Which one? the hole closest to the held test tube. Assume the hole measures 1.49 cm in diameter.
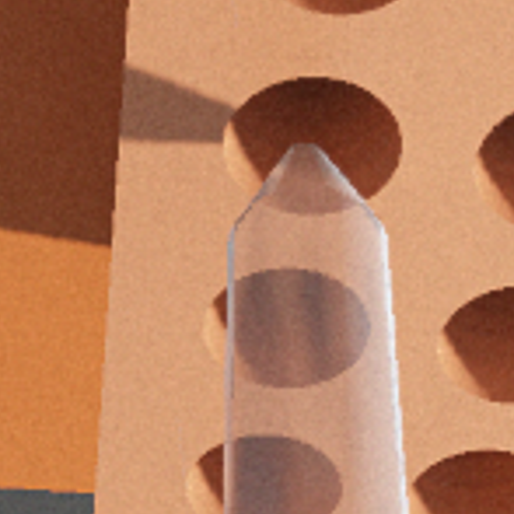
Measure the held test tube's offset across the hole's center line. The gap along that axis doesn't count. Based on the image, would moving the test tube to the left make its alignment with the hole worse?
Yes
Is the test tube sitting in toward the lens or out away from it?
in
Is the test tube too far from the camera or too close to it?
Too close to the camera, by 0.8 mm.
